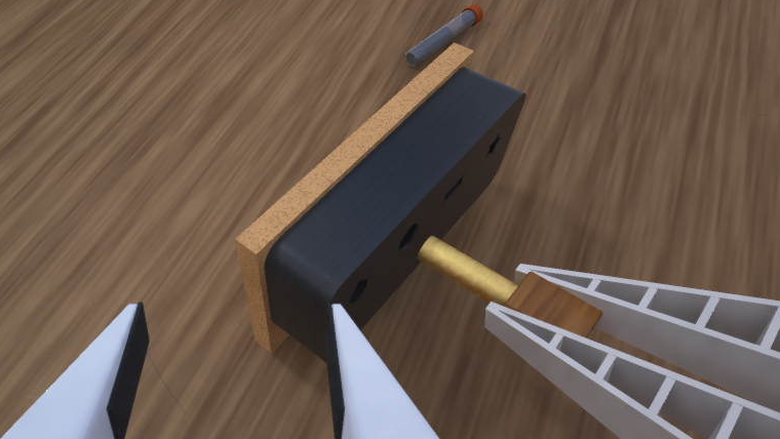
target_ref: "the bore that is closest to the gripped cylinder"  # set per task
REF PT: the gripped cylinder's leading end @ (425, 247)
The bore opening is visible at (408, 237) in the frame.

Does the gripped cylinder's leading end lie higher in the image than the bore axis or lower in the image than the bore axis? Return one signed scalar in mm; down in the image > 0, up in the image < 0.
0

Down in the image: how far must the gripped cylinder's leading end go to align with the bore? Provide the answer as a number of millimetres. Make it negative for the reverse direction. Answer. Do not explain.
0

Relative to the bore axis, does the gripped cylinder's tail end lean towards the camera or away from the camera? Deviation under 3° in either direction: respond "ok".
ok

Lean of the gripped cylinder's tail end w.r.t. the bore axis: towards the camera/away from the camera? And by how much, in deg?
0°
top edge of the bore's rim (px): (416, 224)
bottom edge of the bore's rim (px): (400, 250)
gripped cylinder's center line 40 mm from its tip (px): (528, 309)
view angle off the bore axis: 75°
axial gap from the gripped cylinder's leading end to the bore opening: 7 mm
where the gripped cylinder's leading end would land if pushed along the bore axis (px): (408, 237)
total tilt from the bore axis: 0°
